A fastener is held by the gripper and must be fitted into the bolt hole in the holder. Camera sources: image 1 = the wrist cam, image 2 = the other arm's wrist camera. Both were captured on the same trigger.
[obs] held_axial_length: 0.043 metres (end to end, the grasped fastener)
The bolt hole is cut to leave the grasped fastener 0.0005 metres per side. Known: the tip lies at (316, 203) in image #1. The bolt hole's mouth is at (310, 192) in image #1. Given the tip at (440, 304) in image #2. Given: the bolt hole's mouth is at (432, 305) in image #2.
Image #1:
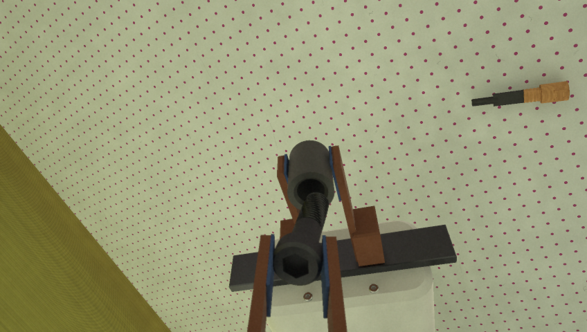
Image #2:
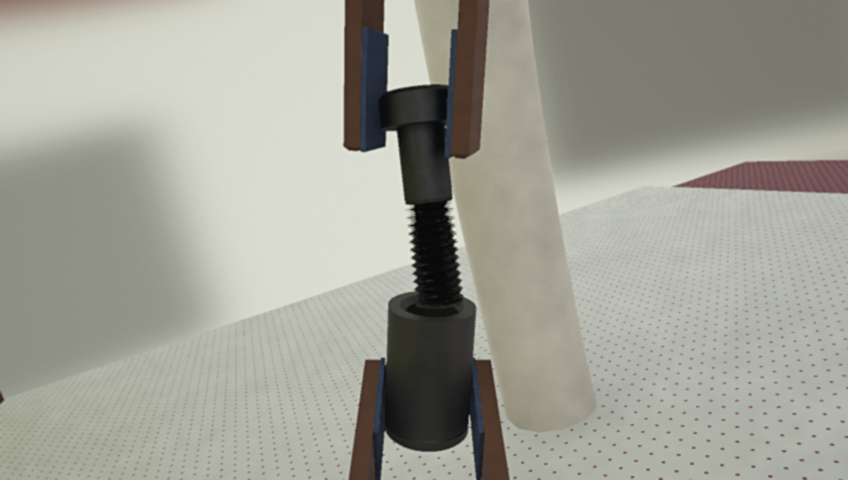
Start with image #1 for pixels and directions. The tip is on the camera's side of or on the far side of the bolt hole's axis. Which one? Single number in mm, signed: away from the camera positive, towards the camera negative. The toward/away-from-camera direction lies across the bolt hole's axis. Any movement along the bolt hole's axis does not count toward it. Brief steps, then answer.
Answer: Image #1: tip at (316, 203), bolt hole at (310, 192)
Image #2: tip at (440, 304), bolt hole at (432, 305)
Let g be the gap along the axis, d the offset away from image #1's camera, and s the offset to the right in image #1
s ≈ 2.1 mm
In image #1 it looks 4.1 mm out along the axis: 0.54 g + 0.84 d - 0.01 s = 4.1
In image #2 it looks 0.2 mm out along the axis: 0.94 g - 0.35 d - 0.05 s = 0.2
Solving: g = 1.7 mm, d = 3.8 mm
Answer: 3.8
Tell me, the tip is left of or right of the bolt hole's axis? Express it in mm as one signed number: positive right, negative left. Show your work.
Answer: Tip at (316, 203), bolt hole at (310, 192)
Gap along the axis ≈ 1.7 mm
Pushed straight in, it lands at (316, 200)
Its miss has a component of 5.5 px right
Scale that way ≈ 2.54 px/mm
Offset = 5.5 / 2.54 = 2.2 mm
Answer: 2.2
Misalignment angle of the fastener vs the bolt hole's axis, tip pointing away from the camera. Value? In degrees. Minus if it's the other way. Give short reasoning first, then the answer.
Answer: Tip at (316, 203)
30 mm back along its center line: (303, 243)
If it were straight, that would be at (319, 254)
The difference has a component of 9.4 px towards the camera
At about 2.38 px/mm, that's 9.4 / 2.38 = 3.9 mm
Its back end leans asin(3.9 / 30) = 7° that way, so its tip points away from the camera
Answer: 7
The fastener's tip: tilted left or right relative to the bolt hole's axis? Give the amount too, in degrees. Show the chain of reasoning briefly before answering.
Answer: Tip at (316, 203)
30 mm back along its center line: (303, 243)
If it were straight, that would be at (319, 254)
The difference has a component of 16.1 px left
At about 3.06 px/mm, that's 16.1 / 3.06 = 5.3 mm
Its back end leans asin(5.3 / 30) = 10° that way, so its tip points right
Answer: 10° right
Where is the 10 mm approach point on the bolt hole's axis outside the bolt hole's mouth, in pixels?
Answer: (311, 207)
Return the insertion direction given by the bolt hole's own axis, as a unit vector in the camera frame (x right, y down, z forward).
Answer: [0.02, -0.48, 0.88]
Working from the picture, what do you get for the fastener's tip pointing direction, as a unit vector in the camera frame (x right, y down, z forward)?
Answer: [0.20, -0.36, 0.91]
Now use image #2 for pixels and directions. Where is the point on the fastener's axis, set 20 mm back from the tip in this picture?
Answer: (429, 205)
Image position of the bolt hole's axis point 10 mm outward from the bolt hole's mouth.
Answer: (434, 259)
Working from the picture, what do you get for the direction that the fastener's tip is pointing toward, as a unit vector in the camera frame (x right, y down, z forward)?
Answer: [0.11, 0.99, 0.09]
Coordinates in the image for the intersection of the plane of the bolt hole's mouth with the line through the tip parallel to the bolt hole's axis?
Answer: (439, 312)
